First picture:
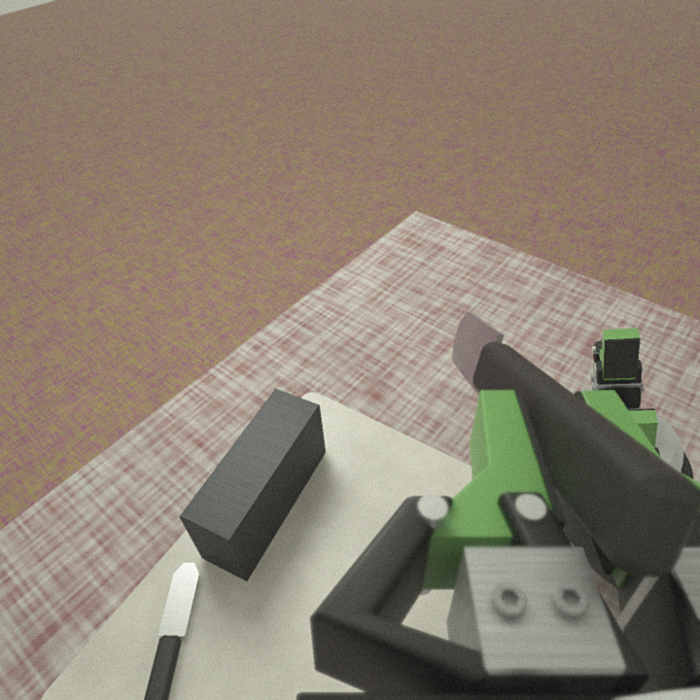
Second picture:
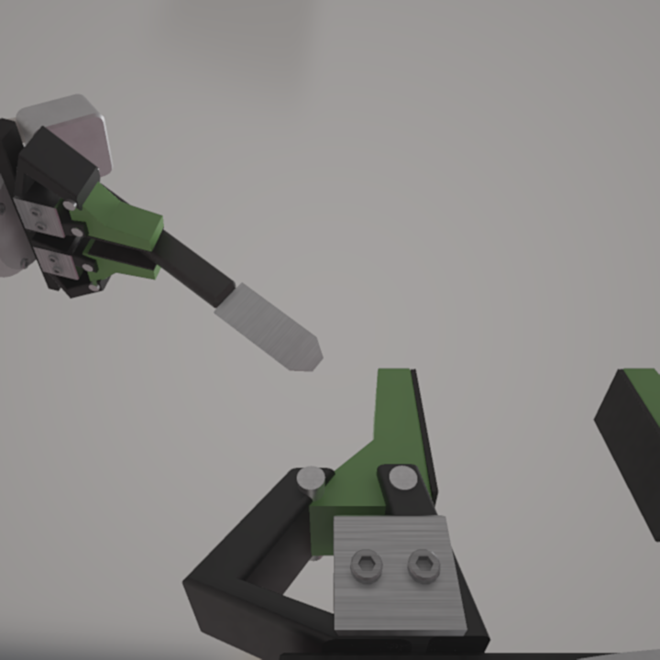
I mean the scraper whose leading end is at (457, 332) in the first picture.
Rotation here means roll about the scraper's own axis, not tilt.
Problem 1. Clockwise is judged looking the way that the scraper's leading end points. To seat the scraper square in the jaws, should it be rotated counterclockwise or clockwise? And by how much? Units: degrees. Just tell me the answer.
Counterclockwise, 14°
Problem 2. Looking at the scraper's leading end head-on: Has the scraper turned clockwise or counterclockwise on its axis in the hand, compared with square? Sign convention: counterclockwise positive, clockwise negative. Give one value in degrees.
+14
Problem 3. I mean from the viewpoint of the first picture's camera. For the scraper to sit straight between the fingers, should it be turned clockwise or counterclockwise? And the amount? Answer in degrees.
Counterclockwise, 14°
